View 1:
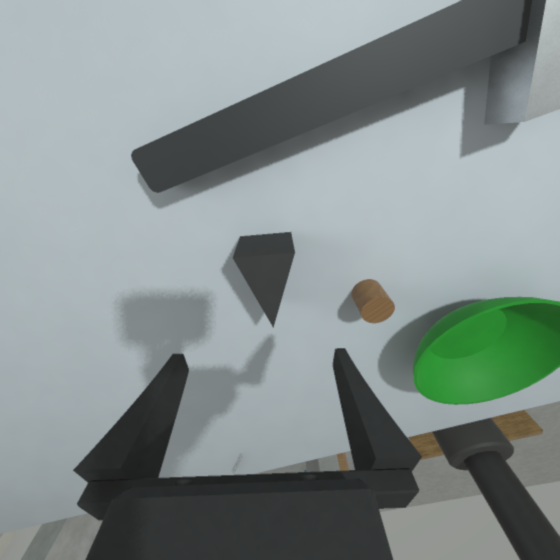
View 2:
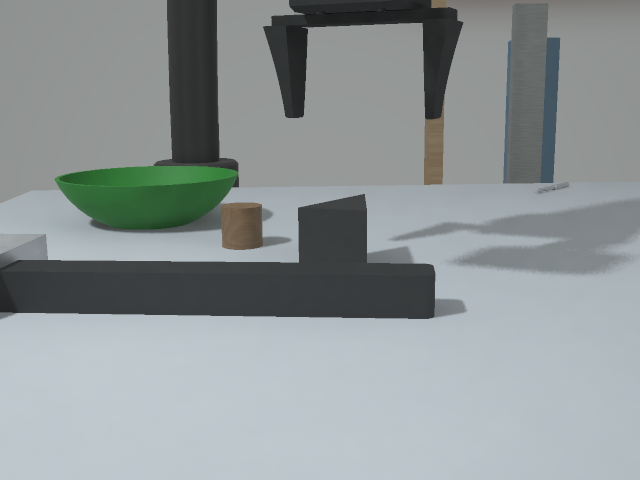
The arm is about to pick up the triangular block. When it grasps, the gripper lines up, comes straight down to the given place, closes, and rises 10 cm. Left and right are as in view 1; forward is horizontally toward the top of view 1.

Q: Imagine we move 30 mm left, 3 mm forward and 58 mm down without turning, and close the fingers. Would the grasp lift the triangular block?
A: No

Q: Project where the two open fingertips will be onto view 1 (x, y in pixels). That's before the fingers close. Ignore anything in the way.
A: [169, 292] and [275, 289]

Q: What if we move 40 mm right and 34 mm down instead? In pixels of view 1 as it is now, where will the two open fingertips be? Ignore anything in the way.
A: [266, 316] and [383, 312]

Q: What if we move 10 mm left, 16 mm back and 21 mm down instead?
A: [186, 350] and [306, 346]
